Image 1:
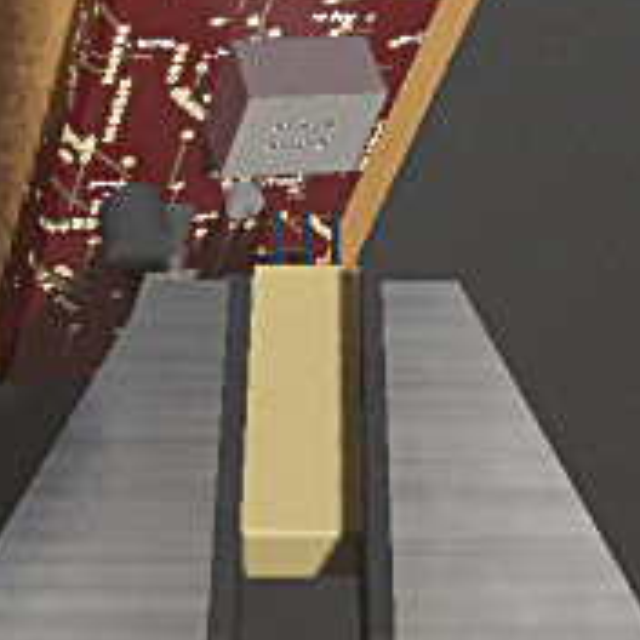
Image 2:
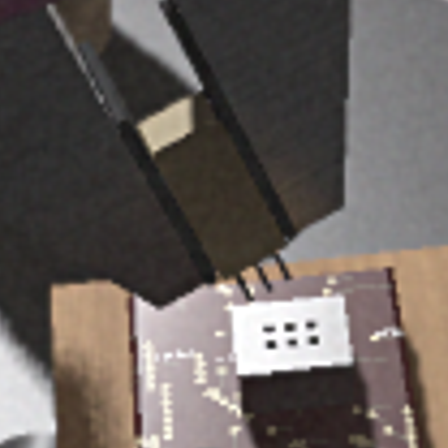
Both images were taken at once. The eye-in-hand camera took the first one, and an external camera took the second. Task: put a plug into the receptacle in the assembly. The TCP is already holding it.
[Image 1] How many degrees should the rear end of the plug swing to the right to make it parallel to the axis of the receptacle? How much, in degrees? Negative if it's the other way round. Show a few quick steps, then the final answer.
Tip at (306, 226)
20 mm back along its center line: (303, 442)
If it were straight, that would be at (378, 442)
The difference has a component of 71.1 px to the left
At about 13.12 px/mm, that's 71.1 / 13.12 = 5.4 mm
Its rear end leans asin(5.4 / 20) = 16° that way, so its tip points to the right
Answer: 16
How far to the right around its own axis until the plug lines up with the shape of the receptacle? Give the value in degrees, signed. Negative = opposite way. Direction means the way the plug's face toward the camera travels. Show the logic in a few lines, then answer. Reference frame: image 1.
Across its tip, its midline runs from (273, 226) to (340, 226)
Matched to the receptacle, that would run from (274, 220) to (338, 232)
So it's rolled about 15° to the left
Answer: 15
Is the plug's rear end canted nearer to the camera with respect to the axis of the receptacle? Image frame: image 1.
yes
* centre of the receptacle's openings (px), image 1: (303, 135)
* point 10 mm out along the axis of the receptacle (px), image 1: (335, 225)
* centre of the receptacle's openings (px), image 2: (291, 334)
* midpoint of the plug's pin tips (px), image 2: (266, 282)
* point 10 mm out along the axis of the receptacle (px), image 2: (287, 275)
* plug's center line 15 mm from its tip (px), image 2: (220, 200)
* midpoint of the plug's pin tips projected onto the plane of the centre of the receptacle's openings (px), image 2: (270, 338)
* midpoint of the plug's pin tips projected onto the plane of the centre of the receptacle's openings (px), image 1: (277, 139)
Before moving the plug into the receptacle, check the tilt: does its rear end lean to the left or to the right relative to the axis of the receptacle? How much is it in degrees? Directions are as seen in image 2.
left, 17°
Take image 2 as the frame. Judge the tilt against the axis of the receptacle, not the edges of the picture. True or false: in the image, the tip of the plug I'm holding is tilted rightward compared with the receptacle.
True
